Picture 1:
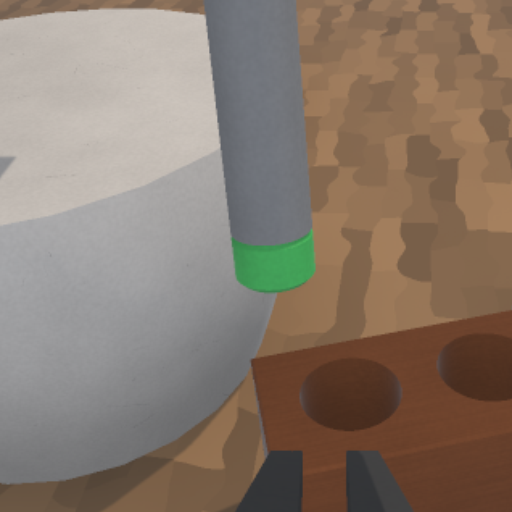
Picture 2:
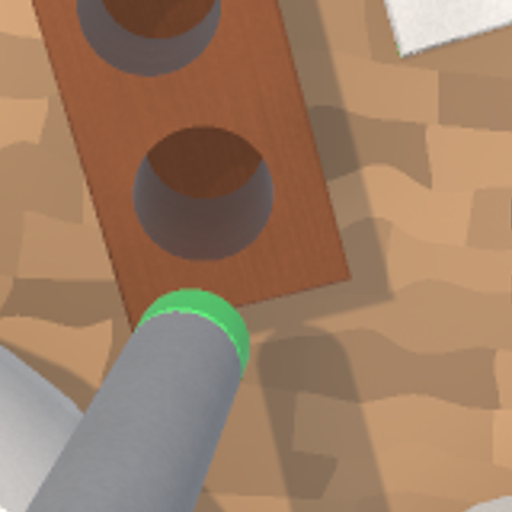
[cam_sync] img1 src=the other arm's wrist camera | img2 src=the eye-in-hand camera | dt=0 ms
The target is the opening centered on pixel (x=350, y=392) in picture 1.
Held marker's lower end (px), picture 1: (276, 276)
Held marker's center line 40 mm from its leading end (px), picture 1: (252, 29)
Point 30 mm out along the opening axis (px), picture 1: (341, 252)
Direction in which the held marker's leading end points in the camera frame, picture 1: [0.06, 0.92, 0.38]
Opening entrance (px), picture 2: (202, 194)
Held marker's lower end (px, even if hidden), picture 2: (194, 340)
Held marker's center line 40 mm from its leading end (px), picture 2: (121, 493)
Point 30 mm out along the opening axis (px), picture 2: (200, 262)
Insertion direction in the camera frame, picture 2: [0.12, -0.27, 0.96]
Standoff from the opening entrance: 25 mm
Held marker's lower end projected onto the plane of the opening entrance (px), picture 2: (197, 275)
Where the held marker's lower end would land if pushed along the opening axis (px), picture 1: (289, 389)

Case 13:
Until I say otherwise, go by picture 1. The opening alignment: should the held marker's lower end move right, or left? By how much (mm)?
Right, 11 mm

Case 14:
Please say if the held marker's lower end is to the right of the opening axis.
No

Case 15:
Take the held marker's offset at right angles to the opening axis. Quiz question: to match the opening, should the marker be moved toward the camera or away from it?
Toward it

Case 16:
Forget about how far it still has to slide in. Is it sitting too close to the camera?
No

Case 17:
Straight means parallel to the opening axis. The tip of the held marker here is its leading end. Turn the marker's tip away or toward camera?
away

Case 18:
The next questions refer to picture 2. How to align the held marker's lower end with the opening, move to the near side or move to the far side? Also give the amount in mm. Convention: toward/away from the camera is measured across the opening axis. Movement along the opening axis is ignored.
Near side, 11 mm

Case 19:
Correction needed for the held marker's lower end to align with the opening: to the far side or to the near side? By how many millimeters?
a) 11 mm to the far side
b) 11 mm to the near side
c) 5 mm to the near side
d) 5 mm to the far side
b
